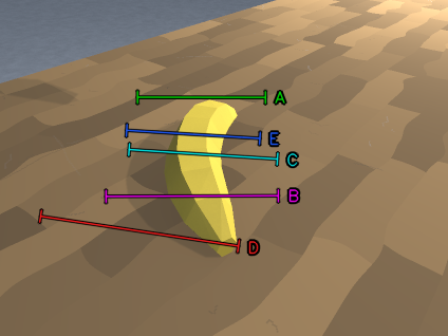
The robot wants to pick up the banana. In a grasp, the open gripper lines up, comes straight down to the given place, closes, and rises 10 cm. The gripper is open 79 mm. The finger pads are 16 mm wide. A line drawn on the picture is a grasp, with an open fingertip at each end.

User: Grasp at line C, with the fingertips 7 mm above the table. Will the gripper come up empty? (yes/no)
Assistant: no
